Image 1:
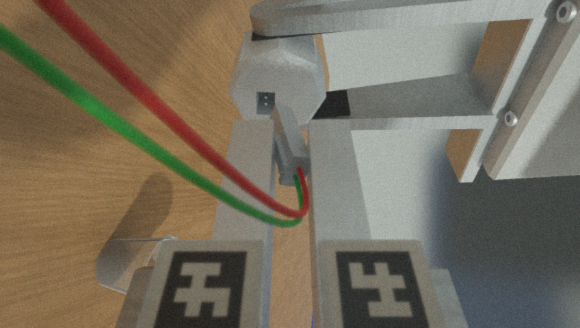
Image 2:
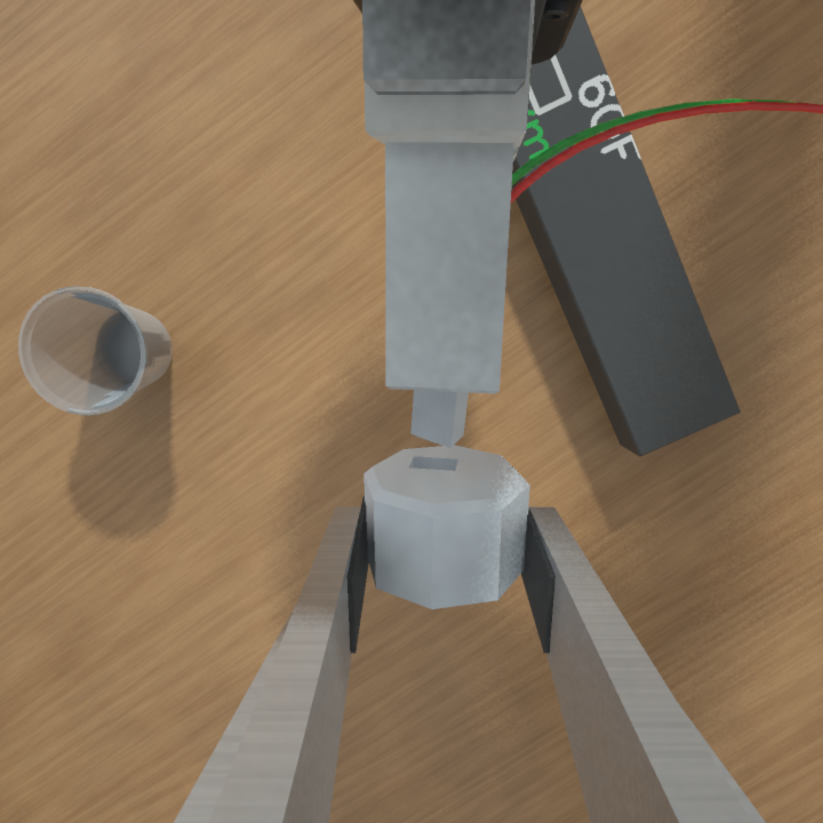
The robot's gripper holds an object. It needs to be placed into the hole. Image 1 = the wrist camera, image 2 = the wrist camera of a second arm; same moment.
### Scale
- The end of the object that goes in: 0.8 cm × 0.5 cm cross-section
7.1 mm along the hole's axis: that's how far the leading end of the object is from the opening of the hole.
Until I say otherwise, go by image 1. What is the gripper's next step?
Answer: Tilt the object's back end 12 degrees to the left and 6 degrees away from the viewer, pivoting on its tip. Twist it 19 degrees anticlockwise, as seen from its back end. Move the object 0.4 cm to the left and 0.1 cm away from the viewer. Then push it straight in.

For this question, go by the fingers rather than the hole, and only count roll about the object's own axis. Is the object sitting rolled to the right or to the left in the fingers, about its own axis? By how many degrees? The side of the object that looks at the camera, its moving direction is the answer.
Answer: 21 degrees right
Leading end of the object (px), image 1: (278, 116)
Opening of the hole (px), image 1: (265, 103)
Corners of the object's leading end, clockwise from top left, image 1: (275, 103), (291, 106), (281, 128), (266, 125)
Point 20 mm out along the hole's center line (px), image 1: (261, 149)
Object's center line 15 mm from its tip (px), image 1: (289, 148)
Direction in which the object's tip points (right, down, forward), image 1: [-0.21, -0.67, 0.71]
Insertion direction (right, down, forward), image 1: [0.00, -0.75, 0.66]
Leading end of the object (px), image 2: (437, 435)
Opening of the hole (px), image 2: (434, 463)
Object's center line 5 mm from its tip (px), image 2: (439, 411)
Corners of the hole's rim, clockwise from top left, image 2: (413, 456), (458, 459), (455, 470), (408, 467)
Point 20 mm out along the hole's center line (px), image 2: (434, 359)
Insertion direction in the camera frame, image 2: [0.00, 0.95, 0.32]
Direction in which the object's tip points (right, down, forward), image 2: [-0.06, 0.85, 0.52]
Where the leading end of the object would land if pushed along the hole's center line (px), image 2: (436, 472)
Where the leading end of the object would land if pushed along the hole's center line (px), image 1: (279, 101)

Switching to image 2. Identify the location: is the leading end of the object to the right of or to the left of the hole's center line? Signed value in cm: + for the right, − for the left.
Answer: 0.1

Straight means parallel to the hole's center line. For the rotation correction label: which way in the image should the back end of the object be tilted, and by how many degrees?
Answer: Left, 4°

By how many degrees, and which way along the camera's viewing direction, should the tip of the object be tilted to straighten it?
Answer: 13° toward the camera

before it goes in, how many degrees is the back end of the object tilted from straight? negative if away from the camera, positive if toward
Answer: +13°

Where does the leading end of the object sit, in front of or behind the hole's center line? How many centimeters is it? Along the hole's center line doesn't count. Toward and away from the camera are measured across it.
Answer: 0.4 cm in front
